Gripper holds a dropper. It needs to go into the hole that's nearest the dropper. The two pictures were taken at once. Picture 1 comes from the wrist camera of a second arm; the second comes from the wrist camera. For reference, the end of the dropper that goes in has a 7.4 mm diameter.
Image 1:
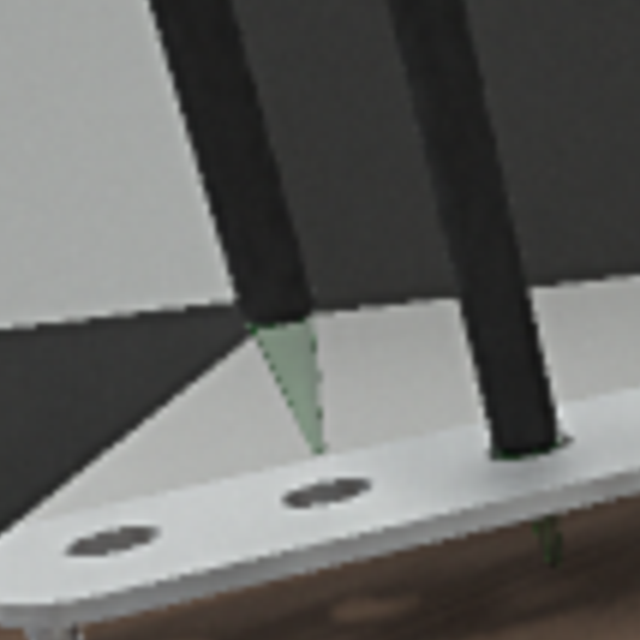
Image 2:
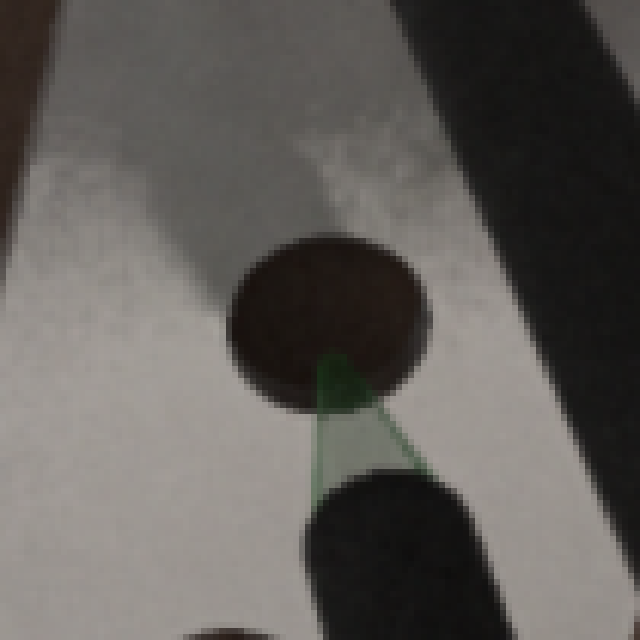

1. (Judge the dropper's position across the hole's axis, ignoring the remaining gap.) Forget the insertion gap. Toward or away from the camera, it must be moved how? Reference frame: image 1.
Toward the camera

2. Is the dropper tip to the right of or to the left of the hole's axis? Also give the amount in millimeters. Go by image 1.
0 mm

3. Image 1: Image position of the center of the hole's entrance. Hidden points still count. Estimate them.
(327, 492)

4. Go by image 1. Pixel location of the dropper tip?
(318, 452)

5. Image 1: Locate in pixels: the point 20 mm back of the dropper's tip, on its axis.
(268, 274)

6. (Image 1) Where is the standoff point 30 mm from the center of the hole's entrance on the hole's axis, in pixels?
(251, 224)

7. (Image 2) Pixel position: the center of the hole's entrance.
(328, 326)

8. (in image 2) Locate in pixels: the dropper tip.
(332, 363)

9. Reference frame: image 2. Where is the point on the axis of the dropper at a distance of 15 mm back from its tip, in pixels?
(385, 533)

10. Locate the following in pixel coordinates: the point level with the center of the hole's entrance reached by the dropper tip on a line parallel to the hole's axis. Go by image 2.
(318, 317)

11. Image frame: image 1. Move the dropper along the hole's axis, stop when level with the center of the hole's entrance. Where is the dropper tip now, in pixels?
(329, 490)
